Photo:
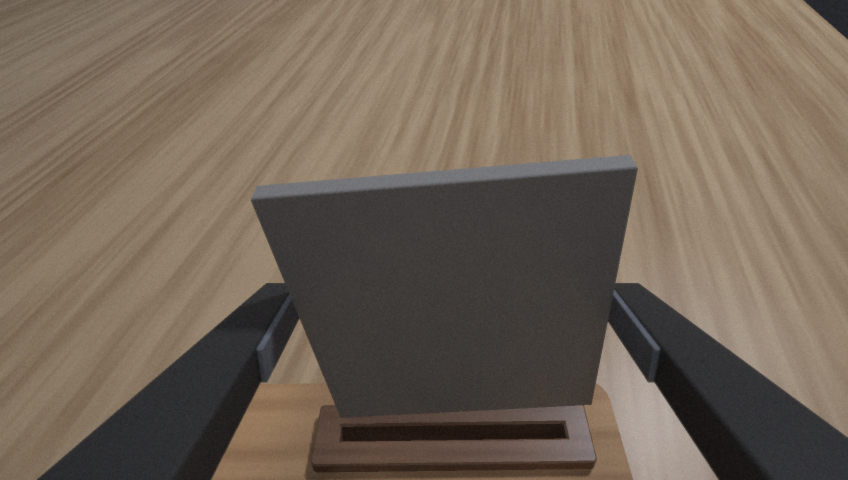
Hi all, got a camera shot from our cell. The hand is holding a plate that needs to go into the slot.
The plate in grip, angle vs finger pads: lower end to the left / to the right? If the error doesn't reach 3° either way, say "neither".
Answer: right
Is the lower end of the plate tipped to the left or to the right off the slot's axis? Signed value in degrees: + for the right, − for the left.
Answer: 4
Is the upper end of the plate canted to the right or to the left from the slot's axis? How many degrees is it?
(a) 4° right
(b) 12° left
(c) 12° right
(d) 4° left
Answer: d
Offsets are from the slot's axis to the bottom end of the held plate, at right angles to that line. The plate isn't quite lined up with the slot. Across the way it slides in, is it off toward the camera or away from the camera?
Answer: toward
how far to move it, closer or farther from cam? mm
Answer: farther, 2.3 mm
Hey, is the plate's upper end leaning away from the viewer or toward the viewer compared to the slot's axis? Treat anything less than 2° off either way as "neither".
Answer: neither
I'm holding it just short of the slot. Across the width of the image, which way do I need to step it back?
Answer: To the left.
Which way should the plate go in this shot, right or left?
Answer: It should go left.
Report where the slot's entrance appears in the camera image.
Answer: (452, 431)
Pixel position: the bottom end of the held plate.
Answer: (463, 404)
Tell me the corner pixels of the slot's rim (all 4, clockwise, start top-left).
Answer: (341, 425), (563, 422), (566, 437), (339, 440)
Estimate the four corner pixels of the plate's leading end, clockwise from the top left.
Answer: (342, 404), (587, 391), (591, 405), (340, 418)
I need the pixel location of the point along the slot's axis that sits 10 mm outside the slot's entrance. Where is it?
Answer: (452, 412)
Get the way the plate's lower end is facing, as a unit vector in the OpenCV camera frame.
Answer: [0.10, 0.75, 0.65]
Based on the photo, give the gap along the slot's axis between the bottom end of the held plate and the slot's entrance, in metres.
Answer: 0.0176 m
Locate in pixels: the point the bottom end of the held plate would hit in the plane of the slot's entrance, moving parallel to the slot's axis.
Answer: (462, 439)
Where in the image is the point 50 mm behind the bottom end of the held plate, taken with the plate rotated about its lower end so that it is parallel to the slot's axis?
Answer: (467, 255)
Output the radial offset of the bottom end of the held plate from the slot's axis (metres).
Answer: 0.0037 m
